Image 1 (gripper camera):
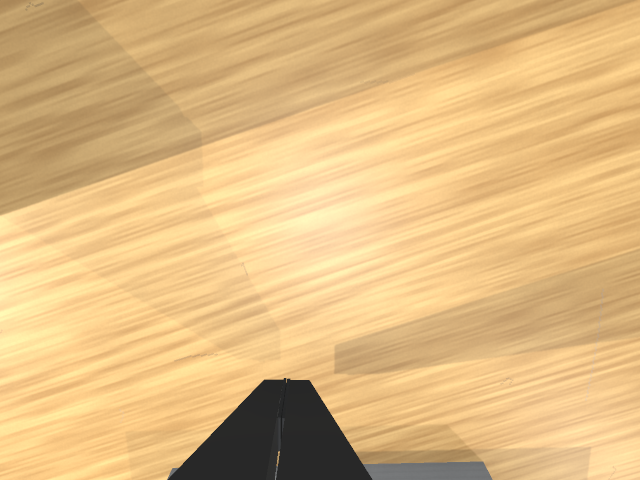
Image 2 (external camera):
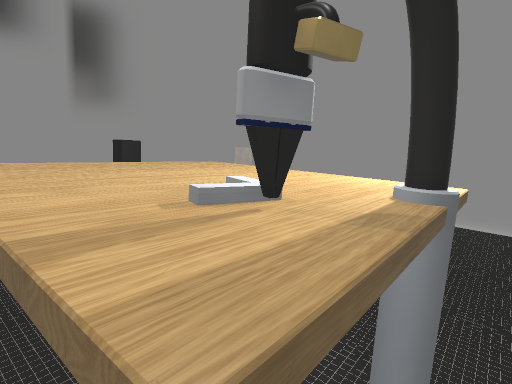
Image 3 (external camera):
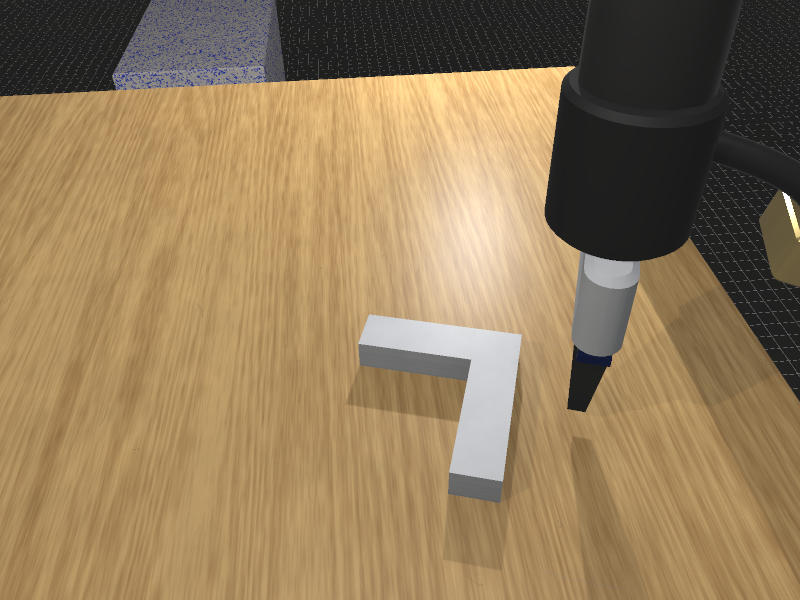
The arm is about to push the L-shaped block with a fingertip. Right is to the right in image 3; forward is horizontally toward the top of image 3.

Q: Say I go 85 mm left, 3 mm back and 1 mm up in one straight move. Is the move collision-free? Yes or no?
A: No
